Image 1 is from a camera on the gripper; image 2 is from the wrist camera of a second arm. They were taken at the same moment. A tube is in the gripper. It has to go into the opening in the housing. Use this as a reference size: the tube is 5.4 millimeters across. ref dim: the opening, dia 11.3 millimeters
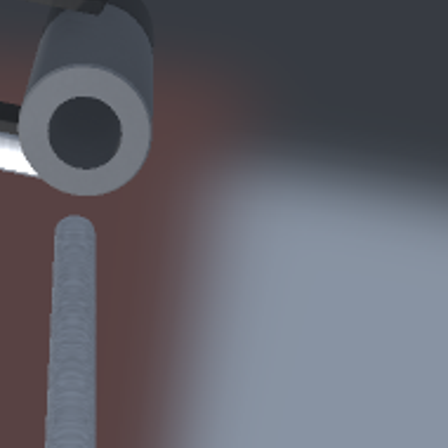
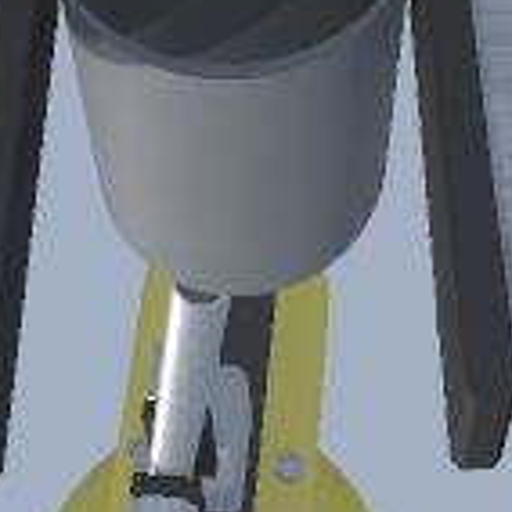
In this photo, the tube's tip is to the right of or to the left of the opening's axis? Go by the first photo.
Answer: Right

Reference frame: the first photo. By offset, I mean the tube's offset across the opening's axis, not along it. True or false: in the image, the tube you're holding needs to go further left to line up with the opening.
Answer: True

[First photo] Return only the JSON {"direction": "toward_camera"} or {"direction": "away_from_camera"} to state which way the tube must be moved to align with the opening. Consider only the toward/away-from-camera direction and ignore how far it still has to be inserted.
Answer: {"direction": "toward_camera"}

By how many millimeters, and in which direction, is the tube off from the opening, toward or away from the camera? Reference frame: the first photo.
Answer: 3.8 mm away from the camera

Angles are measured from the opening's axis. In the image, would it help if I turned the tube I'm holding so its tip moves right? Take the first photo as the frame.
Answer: Yes

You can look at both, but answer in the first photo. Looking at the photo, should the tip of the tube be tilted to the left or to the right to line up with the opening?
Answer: To the right.

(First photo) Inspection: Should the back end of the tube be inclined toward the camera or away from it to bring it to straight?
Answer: The back end should be inclined 5° toward the camera.

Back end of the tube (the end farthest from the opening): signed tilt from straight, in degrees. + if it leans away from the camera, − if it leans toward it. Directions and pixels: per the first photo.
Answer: 5°
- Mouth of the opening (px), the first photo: x=84, y=133
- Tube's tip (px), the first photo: x=74, y=233
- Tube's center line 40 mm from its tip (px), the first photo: x=70, y=439
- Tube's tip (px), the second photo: x=203, y=274
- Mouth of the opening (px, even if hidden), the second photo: x=243, y=151
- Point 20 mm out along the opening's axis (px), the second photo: x=247, y=258
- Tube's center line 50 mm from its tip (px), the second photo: x=179, y=415
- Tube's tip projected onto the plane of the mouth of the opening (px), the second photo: x=190, y=144
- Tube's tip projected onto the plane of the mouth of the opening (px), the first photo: x=85, y=158
